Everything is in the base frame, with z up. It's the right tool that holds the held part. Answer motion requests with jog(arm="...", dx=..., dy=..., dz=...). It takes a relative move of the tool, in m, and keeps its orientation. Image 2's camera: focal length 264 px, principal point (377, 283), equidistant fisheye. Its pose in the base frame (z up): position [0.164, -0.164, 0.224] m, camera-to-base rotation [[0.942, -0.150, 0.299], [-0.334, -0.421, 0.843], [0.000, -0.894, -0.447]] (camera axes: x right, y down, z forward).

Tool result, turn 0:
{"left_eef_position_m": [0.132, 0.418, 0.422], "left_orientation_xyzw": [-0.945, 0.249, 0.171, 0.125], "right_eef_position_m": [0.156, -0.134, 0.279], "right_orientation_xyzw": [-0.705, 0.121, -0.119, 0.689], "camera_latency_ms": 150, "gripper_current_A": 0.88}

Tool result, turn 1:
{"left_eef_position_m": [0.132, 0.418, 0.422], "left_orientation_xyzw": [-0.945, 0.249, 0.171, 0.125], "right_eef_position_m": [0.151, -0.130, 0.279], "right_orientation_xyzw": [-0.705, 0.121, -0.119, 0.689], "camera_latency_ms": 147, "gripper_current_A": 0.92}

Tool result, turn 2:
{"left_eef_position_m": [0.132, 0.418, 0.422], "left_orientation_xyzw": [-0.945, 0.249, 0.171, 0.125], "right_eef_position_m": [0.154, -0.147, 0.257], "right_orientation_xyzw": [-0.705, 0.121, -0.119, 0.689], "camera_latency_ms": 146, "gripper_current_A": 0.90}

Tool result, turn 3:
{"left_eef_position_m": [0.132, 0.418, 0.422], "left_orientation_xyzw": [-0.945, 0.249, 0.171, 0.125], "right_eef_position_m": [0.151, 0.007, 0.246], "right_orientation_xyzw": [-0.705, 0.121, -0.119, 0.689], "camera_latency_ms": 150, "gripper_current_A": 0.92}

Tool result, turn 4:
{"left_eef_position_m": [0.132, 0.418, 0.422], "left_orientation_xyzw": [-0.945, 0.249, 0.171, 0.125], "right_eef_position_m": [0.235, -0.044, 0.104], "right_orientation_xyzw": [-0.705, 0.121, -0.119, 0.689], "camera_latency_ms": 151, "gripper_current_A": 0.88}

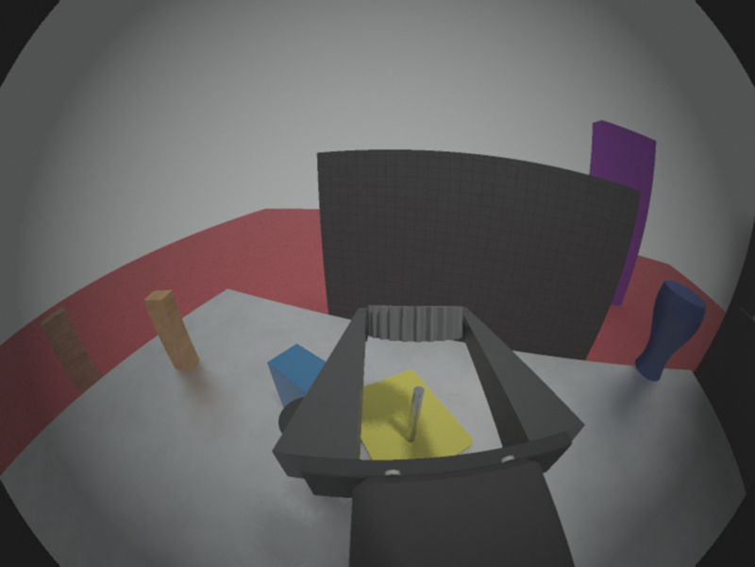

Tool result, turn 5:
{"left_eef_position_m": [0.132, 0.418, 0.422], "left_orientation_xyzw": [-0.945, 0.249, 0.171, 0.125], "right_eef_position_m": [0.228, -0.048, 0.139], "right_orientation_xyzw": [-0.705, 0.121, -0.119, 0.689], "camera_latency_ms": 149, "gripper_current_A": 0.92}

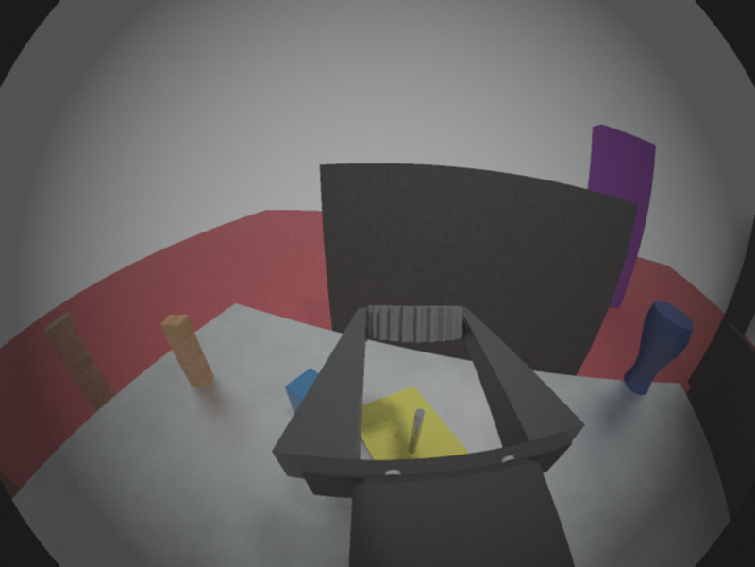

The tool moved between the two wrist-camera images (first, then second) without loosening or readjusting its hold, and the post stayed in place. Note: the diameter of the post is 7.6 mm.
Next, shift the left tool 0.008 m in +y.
jog(arm="left", dx=0.000, dy=0.008, dz=0.000)
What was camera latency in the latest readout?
149 ms
